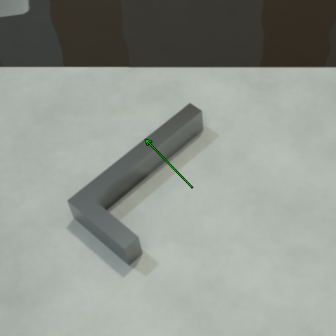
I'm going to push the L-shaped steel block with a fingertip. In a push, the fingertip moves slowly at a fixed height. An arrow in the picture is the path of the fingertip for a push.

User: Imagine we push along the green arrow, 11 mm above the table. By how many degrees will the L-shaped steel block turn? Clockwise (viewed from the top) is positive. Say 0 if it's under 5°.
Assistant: -24
